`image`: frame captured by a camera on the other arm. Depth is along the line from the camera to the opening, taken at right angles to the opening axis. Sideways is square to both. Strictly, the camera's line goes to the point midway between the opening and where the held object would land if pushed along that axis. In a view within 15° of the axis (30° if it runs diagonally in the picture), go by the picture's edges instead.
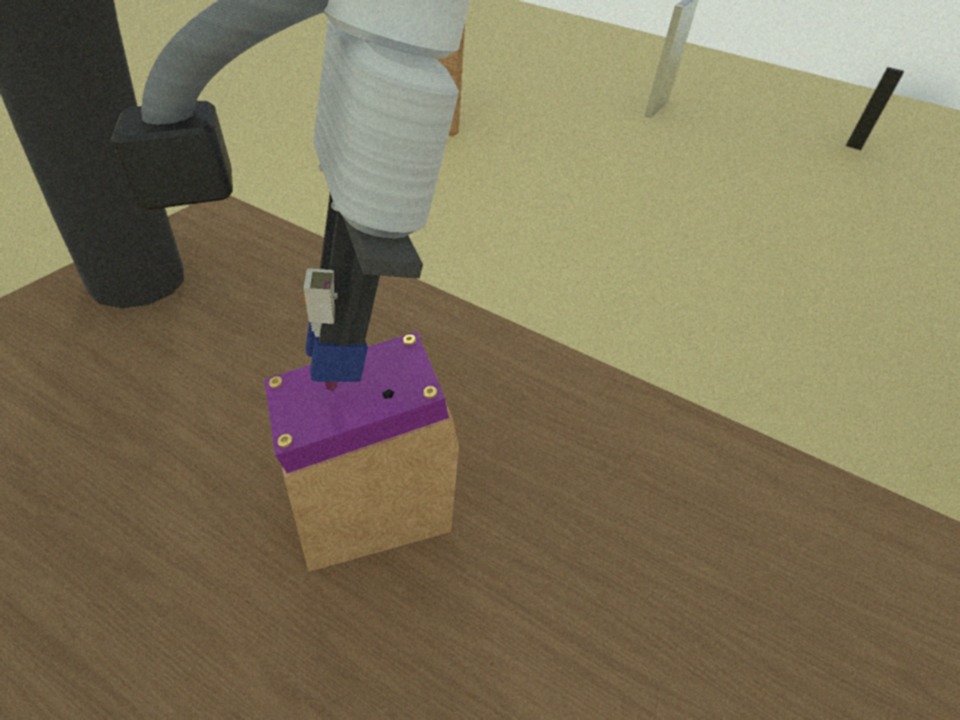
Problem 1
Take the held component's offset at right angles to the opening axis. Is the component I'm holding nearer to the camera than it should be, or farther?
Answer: It's farther than it should be.
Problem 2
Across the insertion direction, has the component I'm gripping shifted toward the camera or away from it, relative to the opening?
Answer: It has shifted away from the camera.
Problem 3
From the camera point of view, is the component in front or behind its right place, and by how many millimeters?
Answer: Behind, 13 mm
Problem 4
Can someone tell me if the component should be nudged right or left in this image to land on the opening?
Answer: It should be nudged right.
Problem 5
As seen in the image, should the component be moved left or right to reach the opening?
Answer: Right
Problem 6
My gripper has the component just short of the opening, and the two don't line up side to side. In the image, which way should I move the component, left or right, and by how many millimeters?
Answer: Right, 23 mm
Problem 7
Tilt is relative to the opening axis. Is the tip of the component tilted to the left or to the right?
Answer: The tip is tilted to the left.
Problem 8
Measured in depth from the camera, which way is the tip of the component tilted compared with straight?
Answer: Away from the camera
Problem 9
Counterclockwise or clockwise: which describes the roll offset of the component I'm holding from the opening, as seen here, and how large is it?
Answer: Clockwise, 18°.
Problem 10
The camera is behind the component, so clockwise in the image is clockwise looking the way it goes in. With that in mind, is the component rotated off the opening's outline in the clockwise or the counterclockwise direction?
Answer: It's rotated off in the clockwise direction.
